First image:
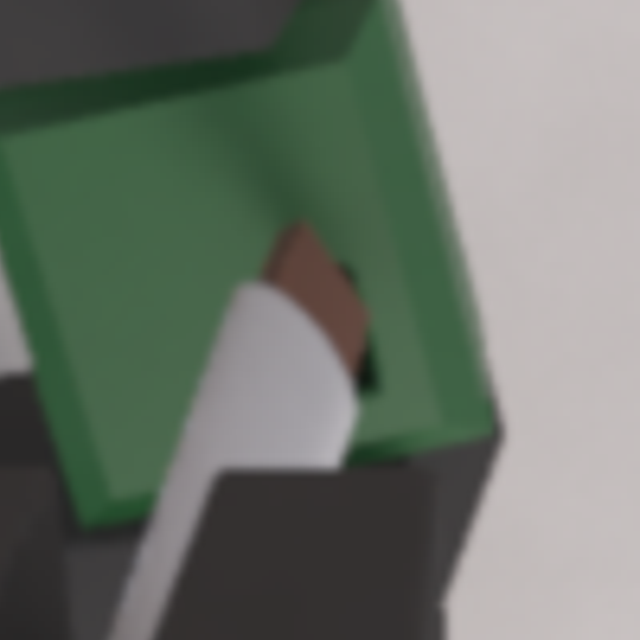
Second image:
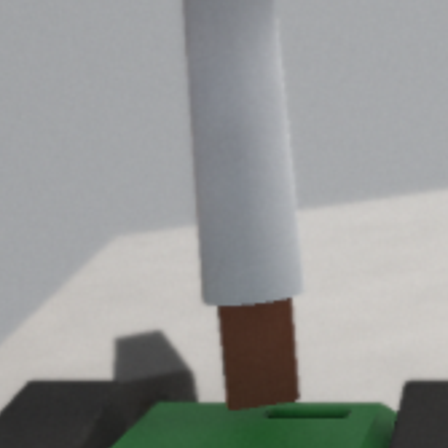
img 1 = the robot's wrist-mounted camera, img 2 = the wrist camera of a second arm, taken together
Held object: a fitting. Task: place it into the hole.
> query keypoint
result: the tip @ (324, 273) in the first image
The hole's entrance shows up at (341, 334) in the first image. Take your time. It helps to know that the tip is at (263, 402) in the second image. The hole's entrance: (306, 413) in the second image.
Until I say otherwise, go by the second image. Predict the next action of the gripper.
Swing the fitting's back end 2.6 degrees right and 7.9 degrees farther from the camera, pivoting on its tip. Roll it 19.1 degrees clockwise, as seen from its back end. Move the fitting 3.7 mm right and 0.9 mm closer to the camera. Then slide it straight in.
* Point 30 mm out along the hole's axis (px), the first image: (342, 627)
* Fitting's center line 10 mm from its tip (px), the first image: (292, 361)
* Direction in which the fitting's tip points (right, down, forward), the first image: [-0.01, -0.38, 0.92]
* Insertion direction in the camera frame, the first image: [-0.15, -0.37, 0.92]
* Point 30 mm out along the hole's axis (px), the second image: (297, 68)
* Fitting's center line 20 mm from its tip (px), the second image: (244, 181)
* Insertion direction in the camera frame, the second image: [0.00, 0.99, 0.15]
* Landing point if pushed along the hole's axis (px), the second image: (263, 413)
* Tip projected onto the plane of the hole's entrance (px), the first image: (324, 266)
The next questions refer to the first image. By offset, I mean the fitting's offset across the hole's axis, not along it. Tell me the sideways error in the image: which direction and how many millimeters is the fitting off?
Left, 0.8 mm
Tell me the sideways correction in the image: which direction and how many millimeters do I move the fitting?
Right, 0.8 mm
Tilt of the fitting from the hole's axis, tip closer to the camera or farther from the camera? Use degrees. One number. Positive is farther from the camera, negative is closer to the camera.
-1.1
